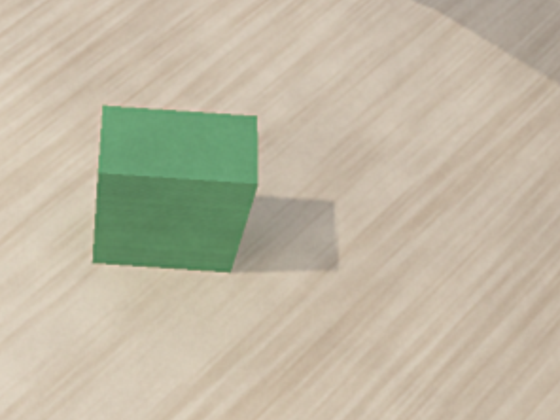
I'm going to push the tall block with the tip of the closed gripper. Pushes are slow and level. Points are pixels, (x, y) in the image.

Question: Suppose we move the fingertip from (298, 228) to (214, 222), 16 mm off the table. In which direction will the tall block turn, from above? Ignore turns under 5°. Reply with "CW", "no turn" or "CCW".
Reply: no turn
